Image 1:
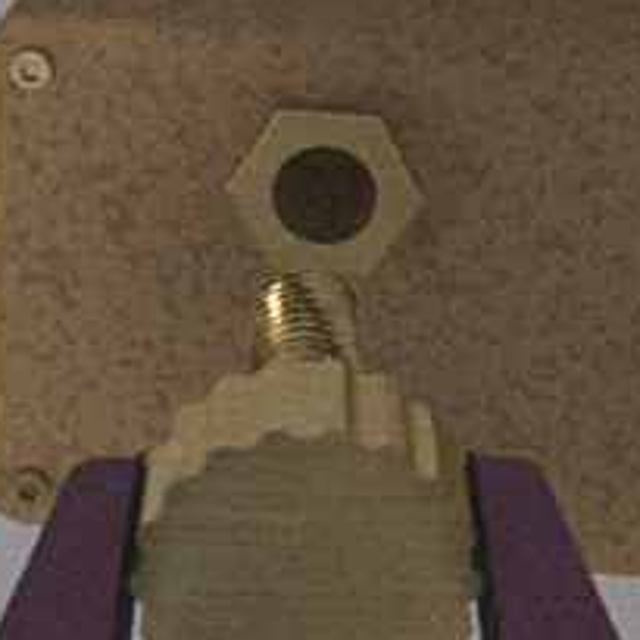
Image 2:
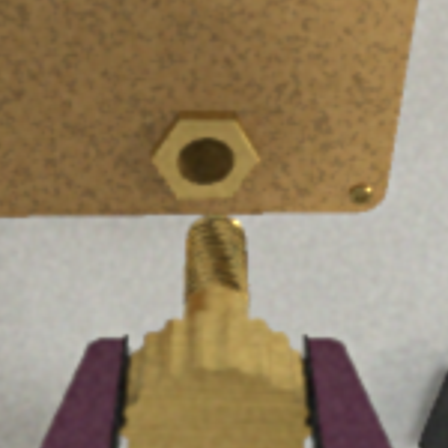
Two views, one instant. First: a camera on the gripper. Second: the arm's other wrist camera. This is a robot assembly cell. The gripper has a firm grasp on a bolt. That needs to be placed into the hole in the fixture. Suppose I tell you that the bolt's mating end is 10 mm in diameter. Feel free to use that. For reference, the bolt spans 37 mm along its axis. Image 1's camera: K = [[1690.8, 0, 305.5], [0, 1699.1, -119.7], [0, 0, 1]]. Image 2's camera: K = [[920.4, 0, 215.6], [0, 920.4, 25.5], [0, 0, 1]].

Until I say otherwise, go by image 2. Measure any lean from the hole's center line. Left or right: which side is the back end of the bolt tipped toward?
Left
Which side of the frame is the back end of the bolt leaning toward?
Left
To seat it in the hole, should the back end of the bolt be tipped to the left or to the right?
right
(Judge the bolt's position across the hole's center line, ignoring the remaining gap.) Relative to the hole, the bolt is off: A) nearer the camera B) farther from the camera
A
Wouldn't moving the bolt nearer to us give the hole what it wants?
No
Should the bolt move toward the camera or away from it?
away
